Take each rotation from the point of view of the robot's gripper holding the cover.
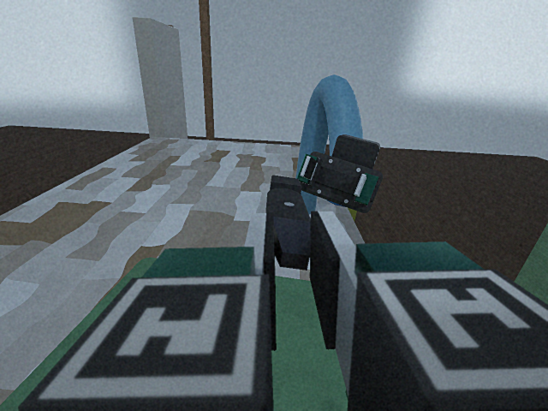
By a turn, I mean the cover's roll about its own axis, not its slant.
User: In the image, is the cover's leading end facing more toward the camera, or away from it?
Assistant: Away
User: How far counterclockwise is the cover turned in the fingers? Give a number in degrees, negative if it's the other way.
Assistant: -10
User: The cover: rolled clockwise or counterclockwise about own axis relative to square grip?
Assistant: Clockwise
